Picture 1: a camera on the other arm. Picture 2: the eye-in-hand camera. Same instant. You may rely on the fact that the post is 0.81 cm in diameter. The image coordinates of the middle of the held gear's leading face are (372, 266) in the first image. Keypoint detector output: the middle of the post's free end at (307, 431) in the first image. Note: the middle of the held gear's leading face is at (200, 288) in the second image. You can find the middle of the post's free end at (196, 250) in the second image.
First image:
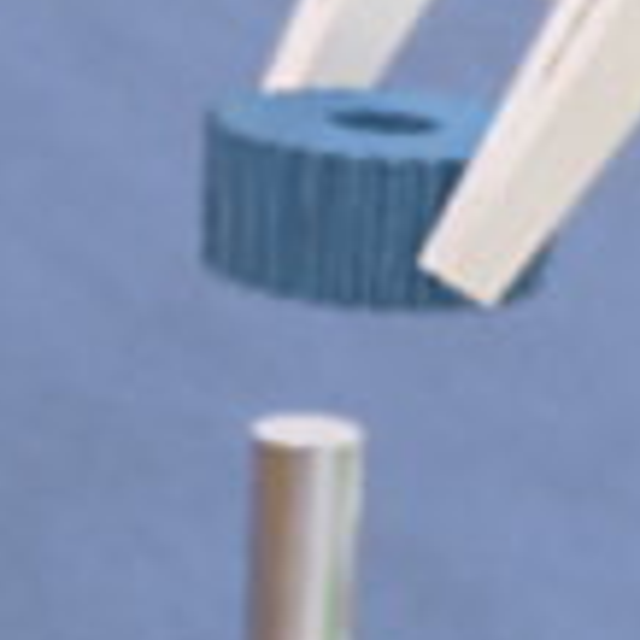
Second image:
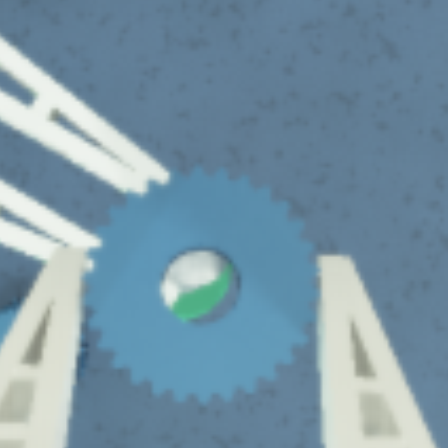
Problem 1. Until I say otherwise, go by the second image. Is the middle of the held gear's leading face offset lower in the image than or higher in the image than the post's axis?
Lower

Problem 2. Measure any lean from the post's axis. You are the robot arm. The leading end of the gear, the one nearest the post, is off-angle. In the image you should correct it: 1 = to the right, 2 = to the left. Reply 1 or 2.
2

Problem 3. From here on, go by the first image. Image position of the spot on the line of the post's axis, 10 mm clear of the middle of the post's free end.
(315, 297)

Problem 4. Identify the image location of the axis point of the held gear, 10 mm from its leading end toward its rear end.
(383, 128)

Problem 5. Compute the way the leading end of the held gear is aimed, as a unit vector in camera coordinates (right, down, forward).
[-0.06, 0.90, 0.44]

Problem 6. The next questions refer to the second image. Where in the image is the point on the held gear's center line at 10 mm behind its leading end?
(200, 285)

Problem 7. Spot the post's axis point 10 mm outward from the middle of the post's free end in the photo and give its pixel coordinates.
(200, 246)

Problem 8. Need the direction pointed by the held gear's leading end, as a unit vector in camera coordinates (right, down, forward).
[0.03, 0.01, 1.00]

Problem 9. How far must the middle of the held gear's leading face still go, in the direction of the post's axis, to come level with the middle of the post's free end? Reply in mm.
11.9 mm

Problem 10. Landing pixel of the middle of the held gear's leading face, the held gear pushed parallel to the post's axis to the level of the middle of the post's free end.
(196, 290)

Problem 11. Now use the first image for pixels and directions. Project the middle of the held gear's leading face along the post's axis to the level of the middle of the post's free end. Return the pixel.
(362, 425)
